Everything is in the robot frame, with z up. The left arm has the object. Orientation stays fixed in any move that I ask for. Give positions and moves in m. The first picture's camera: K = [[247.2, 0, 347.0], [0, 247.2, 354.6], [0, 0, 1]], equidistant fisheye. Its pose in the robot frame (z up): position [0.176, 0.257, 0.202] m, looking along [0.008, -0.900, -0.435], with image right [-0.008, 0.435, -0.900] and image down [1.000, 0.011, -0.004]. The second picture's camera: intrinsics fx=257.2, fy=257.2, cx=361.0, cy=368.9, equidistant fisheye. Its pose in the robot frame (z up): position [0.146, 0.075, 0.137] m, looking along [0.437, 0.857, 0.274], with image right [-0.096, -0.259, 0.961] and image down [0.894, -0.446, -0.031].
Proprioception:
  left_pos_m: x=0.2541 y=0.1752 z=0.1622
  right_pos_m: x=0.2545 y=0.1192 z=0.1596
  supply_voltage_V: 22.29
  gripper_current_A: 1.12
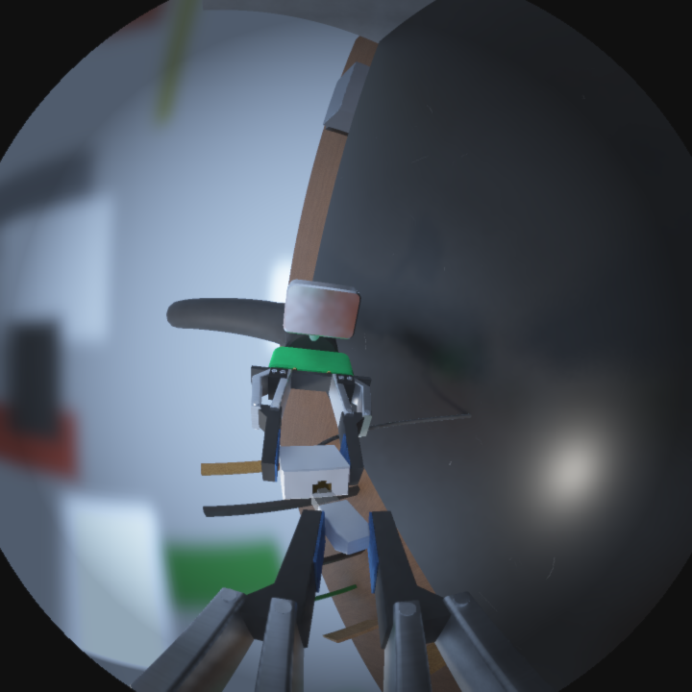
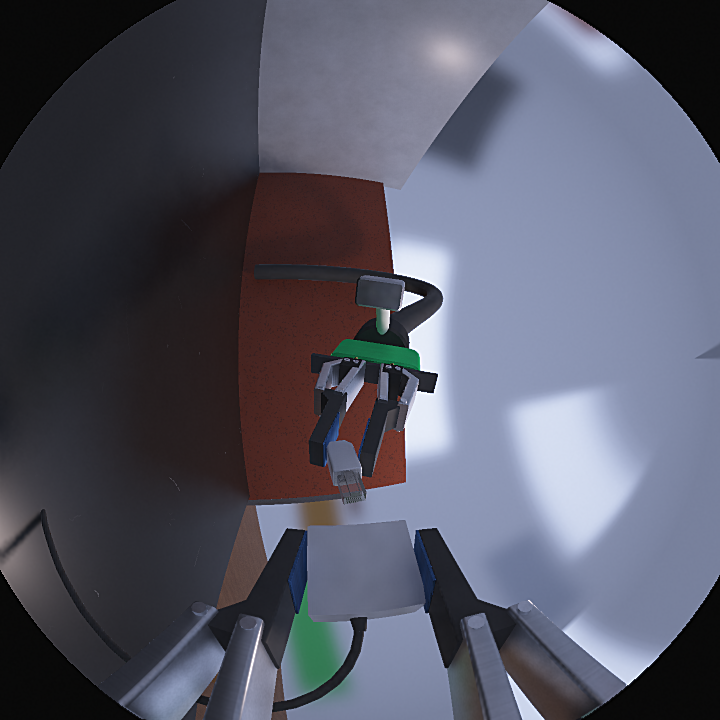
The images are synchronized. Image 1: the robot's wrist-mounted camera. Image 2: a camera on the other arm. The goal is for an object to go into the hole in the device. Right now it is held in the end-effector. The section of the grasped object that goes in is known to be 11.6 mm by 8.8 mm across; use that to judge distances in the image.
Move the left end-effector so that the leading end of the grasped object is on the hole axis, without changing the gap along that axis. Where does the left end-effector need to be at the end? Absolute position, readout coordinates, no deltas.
x=0.2605 y=0.1758 z=0.1580
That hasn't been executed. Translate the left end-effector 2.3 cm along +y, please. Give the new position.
x=0.2541 y=0.1982 z=0.1622
